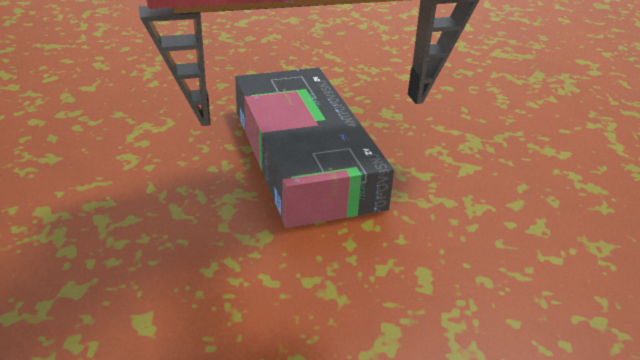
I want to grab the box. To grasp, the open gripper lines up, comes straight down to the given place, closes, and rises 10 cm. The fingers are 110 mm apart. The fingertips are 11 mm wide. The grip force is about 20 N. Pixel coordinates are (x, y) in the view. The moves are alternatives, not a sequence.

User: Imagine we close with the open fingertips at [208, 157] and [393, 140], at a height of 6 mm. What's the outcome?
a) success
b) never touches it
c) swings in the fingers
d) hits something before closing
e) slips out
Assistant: a

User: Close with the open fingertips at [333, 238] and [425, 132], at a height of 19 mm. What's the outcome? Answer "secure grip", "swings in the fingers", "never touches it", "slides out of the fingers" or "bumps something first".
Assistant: slides out of the fingers

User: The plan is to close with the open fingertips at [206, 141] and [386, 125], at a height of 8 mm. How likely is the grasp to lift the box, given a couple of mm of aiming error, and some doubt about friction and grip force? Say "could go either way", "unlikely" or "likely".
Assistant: likely

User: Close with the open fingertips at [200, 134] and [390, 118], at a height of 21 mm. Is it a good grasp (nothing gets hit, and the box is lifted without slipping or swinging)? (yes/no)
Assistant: yes

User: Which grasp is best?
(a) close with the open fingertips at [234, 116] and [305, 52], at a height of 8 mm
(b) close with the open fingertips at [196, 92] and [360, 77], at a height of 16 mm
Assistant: (b)

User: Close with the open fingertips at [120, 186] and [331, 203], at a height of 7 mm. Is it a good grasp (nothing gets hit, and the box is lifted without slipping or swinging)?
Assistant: No
